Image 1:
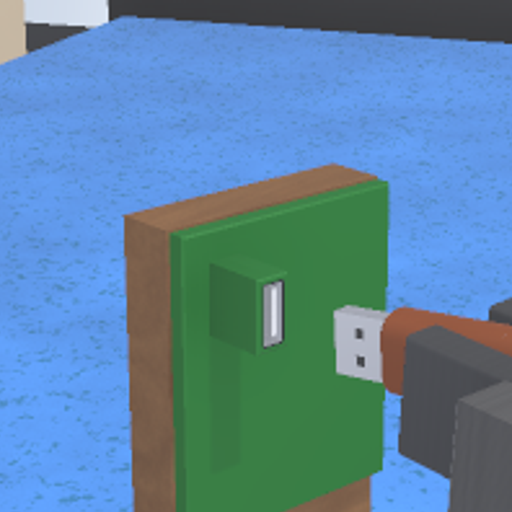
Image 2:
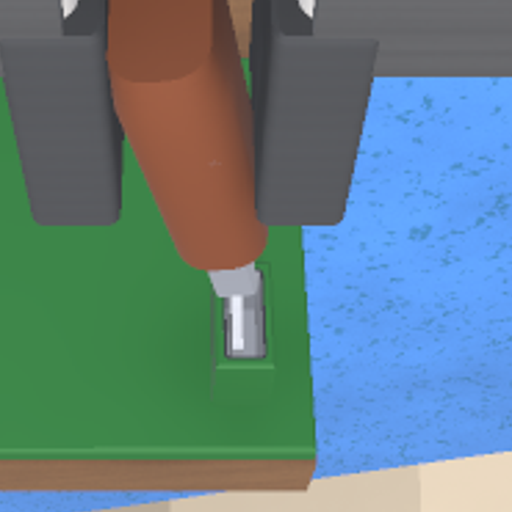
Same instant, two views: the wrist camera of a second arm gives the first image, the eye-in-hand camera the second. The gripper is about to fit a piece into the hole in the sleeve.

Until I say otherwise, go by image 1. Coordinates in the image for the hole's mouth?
(273,314)
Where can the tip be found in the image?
(341,339)
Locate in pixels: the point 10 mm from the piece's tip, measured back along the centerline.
(386,347)
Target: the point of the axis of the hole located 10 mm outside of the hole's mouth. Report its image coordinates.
(308,328)
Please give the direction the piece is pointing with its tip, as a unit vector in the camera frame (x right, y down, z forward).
[-0.78, -0.13, 0.61]
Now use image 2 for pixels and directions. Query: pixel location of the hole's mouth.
(244,313)
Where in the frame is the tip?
(235,249)
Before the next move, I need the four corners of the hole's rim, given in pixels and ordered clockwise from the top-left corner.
(225,271), (260,271), (264,356), (227,356)
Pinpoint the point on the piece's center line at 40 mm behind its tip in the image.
(177,68)
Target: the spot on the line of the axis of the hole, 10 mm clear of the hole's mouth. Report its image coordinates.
(248,279)
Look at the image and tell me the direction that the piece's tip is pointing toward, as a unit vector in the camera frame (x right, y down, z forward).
[0.16, 0.44, 0.88]
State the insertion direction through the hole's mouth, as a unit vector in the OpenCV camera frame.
[-0.01, 0.51, 0.86]
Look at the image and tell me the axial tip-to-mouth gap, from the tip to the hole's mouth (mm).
16.8 mm
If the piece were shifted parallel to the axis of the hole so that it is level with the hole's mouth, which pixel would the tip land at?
(228,309)
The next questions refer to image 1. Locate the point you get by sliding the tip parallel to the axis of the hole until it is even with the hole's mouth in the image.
(280,314)
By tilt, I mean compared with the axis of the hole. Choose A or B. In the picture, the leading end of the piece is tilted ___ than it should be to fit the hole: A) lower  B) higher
A
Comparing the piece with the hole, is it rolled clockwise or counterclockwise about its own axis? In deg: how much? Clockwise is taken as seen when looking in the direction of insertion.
0°
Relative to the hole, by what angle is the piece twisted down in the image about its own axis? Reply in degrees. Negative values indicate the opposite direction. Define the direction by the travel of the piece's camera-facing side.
0
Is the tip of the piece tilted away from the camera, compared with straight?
No
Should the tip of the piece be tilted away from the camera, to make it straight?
Yes
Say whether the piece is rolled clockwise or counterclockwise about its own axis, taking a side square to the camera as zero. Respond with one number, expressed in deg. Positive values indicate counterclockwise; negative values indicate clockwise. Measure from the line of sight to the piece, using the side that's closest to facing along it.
23
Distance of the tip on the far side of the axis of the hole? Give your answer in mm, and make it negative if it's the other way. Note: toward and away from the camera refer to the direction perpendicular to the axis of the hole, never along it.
2.0
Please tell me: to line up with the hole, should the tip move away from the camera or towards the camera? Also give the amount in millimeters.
towards, 2.0 mm
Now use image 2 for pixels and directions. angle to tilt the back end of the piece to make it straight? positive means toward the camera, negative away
-6°
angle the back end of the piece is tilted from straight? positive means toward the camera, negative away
+6°
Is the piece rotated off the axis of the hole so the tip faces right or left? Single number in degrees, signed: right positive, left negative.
10
